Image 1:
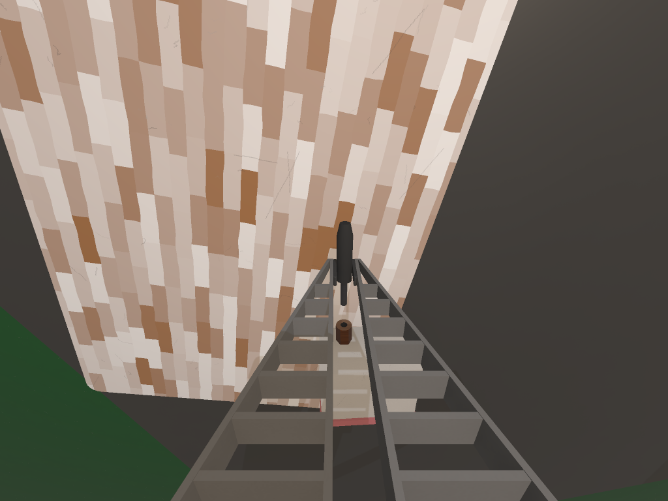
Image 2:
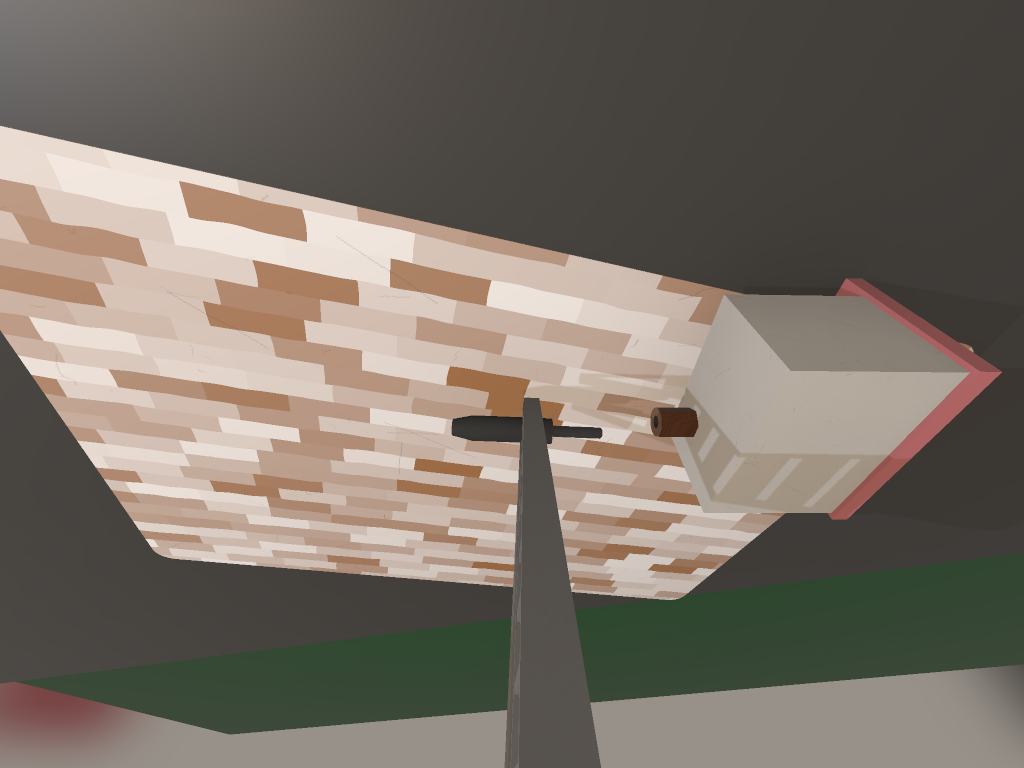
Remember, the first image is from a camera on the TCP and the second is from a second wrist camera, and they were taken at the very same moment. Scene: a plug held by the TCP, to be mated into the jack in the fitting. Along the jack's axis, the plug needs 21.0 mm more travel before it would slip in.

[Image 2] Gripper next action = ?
Swing the plug's back end 2° down in the image, pivoting on its tip. Shift the plug 4.2 mm up in the image and 3.2 mm farther from the camera. Then guide it straight in.
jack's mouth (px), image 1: (343, 324)
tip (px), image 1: (343, 304)
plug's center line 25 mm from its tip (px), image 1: (344, 269)
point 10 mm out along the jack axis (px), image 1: (343, 313)
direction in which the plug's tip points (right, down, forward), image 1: [0.00, 0.91, 0.42]
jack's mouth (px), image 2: (655, 421)
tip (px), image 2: (601, 433)
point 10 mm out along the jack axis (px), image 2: (628, 421)
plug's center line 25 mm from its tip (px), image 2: (531, 430)
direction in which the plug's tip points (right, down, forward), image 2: [1.00, 0.04, 0.02]
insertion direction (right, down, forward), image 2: [1.00, 0.01, 0.03]
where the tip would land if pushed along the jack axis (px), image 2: (659, 433)
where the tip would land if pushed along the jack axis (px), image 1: (343, 330)
